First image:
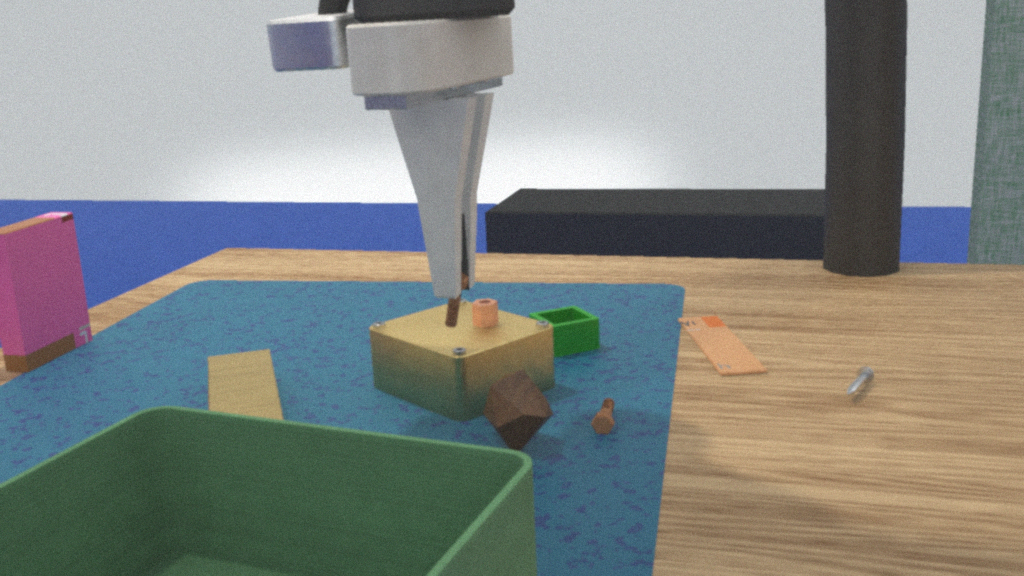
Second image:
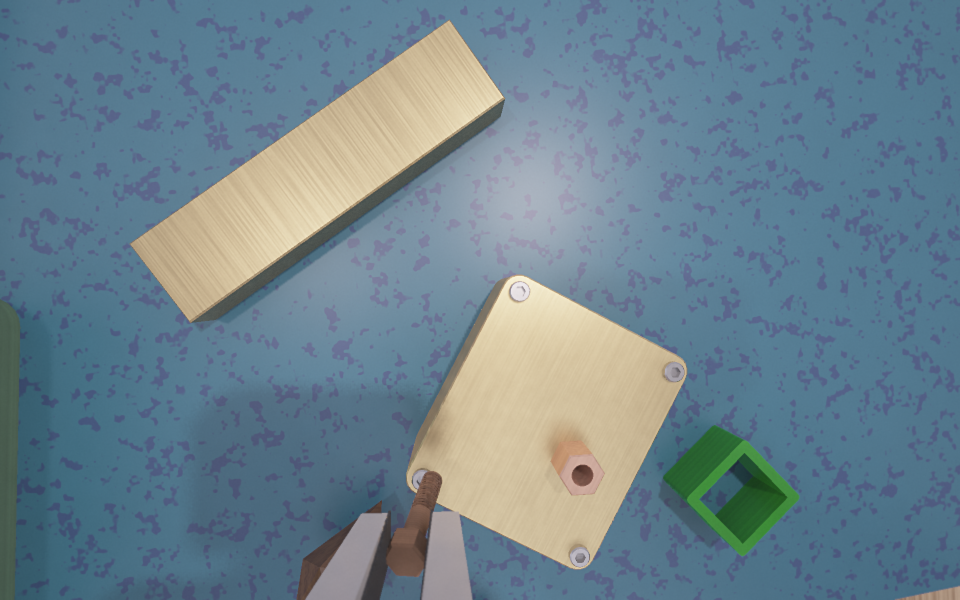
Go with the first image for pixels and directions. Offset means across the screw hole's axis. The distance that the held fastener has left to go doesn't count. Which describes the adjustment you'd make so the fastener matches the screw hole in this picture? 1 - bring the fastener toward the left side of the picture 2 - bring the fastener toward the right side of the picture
2
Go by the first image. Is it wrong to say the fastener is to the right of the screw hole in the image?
Yes
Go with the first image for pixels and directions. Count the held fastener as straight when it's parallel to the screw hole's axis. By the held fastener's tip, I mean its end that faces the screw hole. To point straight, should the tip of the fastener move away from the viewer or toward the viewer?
toward
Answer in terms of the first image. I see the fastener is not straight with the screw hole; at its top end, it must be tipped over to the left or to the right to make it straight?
It must be tipped to the left.
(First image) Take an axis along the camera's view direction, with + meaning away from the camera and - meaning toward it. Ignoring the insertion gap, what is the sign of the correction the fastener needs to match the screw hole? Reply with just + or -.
+
